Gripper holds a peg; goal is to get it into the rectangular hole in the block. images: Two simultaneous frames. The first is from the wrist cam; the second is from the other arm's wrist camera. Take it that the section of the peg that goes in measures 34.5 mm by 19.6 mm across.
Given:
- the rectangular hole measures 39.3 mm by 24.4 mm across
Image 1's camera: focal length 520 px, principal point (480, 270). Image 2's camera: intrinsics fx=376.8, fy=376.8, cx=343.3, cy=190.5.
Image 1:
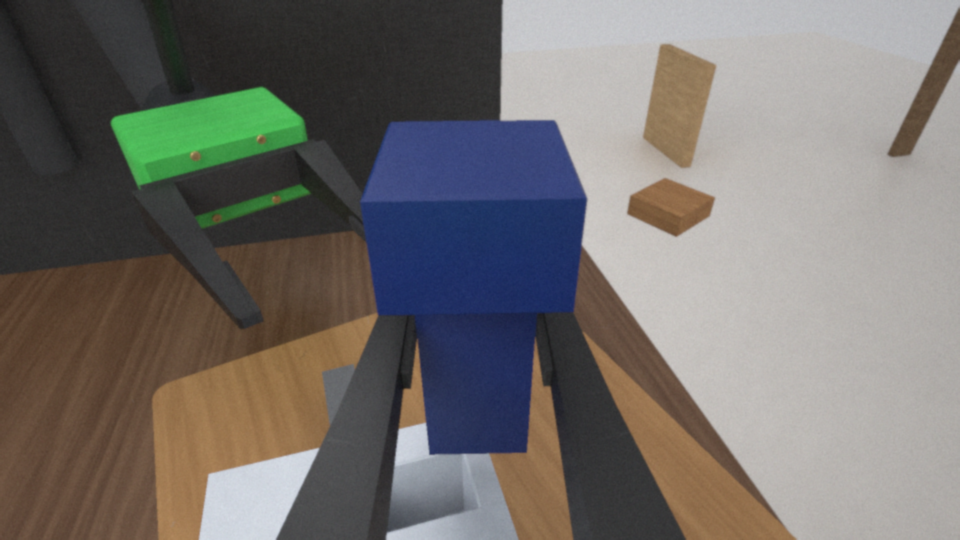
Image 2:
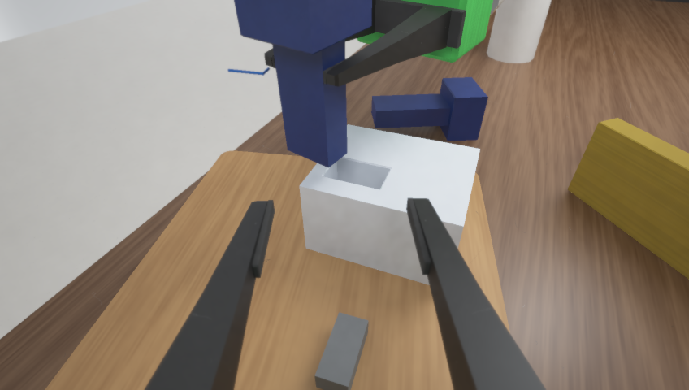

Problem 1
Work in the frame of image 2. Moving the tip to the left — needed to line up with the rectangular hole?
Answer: no

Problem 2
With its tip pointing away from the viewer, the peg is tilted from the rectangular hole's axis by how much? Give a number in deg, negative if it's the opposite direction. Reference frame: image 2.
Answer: 1

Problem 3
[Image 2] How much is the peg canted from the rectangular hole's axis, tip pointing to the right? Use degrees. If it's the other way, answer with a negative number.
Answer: 1

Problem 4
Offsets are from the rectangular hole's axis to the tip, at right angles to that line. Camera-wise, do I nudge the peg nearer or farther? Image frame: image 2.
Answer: nearer

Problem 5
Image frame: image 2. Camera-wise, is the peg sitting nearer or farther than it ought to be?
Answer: farther

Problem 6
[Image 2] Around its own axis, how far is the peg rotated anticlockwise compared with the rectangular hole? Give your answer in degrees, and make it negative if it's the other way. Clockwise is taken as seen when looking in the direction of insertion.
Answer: -15

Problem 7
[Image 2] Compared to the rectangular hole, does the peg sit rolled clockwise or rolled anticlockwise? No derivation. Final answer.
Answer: clockwise
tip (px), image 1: (477, 430)
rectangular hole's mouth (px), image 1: (417, 489)
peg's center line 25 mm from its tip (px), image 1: (477, 383)
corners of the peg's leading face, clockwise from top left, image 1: (432, 410), (522, 409), (527, 452), (429, 454)
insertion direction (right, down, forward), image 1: [0.01, 0.81, 0.59]
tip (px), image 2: (317, 151)
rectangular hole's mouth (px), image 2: (357, 171)
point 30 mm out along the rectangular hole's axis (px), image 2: (357, 132)
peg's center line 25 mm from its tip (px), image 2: (314, 117)
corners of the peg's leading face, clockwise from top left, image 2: (287, 150), (307, 136), (347, 153), (328, 167)
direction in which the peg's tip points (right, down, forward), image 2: [0.02, 0.77, 0.64]
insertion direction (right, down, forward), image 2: [0.01, 0.78, 0.63]
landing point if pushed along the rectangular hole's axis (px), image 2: (318, 170)
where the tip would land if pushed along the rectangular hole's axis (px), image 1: (478, 454)

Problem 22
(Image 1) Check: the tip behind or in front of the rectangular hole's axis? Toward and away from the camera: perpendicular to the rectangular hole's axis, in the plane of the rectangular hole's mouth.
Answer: behind

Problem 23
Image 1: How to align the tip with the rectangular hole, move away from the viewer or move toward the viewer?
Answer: toward
